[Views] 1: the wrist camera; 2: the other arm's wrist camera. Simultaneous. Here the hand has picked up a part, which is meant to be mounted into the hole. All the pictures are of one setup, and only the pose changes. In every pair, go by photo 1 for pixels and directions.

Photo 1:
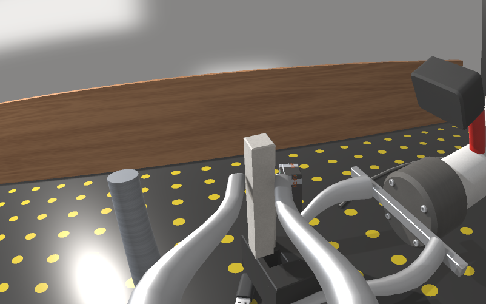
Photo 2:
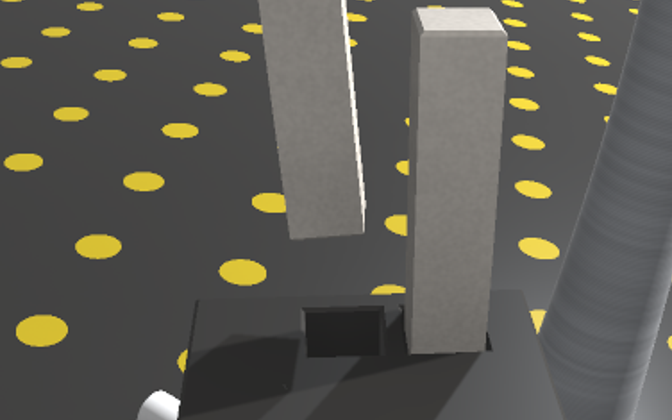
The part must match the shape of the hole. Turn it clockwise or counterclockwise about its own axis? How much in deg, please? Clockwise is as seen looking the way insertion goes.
4° counterclockwise

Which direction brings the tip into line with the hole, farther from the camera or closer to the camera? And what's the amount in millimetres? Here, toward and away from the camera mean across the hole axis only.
5.4 mm farther

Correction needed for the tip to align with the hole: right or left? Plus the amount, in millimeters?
7.4 mm right

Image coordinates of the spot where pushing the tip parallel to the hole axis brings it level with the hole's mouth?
(261, 264)

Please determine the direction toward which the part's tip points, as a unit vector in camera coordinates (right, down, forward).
[0.00, 0.87, 0.49]

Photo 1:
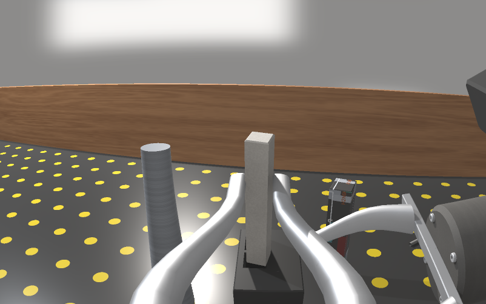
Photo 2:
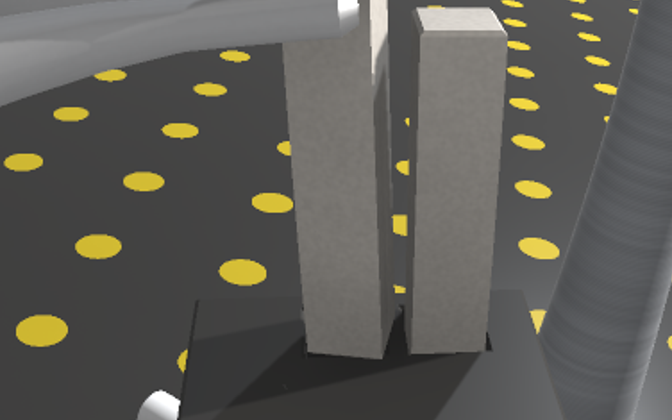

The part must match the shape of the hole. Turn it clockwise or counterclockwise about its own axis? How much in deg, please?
14° counterclockwise

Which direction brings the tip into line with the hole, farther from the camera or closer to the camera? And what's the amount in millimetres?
1.0 mm closer

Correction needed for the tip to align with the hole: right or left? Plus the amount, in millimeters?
1.9 mm left

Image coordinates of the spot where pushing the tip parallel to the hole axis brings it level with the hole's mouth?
(258, 258)

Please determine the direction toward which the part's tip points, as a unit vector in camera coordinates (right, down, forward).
[-0.02, 0.93, 0.37]

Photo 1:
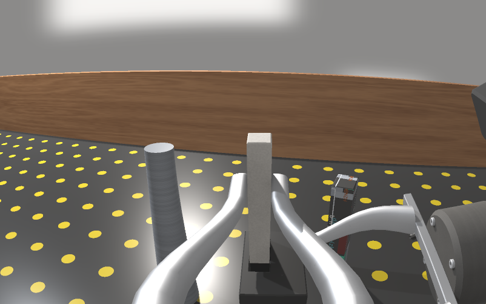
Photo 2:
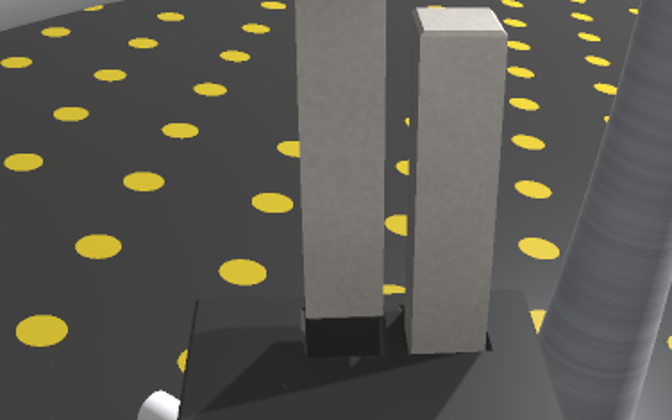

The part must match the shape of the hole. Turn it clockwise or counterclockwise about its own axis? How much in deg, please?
0°

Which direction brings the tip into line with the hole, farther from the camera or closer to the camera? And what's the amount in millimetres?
0.0 mm

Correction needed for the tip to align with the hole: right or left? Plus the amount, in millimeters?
0.0 mm

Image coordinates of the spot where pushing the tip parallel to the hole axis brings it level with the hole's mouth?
(259, 263)

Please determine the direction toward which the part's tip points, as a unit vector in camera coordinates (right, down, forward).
[-0.01, 0.92, 0.39]

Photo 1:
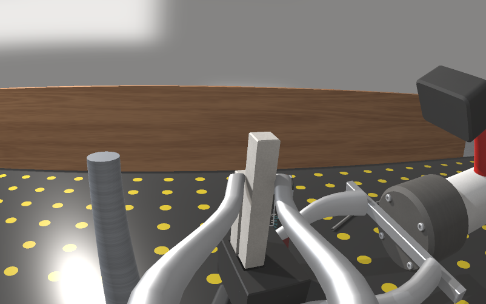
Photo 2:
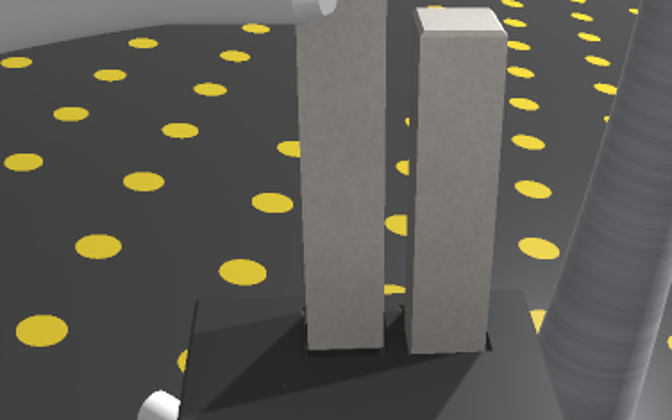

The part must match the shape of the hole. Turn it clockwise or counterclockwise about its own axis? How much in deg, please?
0°

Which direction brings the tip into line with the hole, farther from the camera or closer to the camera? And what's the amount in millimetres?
0.1 mm closer

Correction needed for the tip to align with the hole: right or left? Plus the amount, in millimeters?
0.1 mm right

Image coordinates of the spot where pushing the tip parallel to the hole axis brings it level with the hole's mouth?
(250, 261)

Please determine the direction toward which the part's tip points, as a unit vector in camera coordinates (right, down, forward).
[-0.10, 0.94, 0.32]
